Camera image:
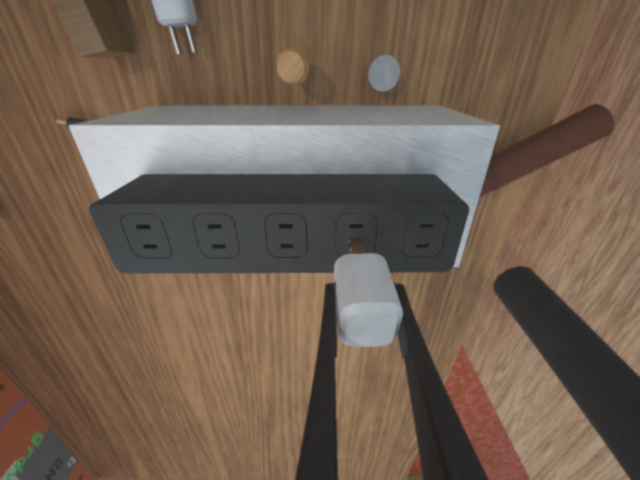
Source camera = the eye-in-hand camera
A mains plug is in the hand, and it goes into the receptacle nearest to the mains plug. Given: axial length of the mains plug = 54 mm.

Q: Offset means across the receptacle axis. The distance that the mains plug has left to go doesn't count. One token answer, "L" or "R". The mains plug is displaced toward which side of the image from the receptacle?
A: L
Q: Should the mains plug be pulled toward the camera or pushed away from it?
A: pulled
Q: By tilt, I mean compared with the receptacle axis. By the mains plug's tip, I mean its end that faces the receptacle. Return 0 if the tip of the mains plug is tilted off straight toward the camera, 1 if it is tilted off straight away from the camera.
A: 0
